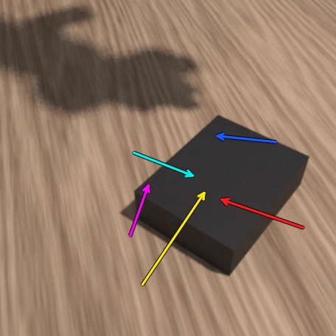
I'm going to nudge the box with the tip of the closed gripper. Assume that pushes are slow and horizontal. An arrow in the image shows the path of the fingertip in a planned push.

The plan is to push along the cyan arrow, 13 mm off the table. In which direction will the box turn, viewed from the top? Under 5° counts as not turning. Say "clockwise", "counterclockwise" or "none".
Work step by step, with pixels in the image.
The push goes from (133, 152) to (192, 175).
In the image, it goes mostly right.
The center of mass is at (223, 187).
The push's line passes through the center of mass.
Pushing right, through the center of mass, slides it with almost no turn.
Answer: none
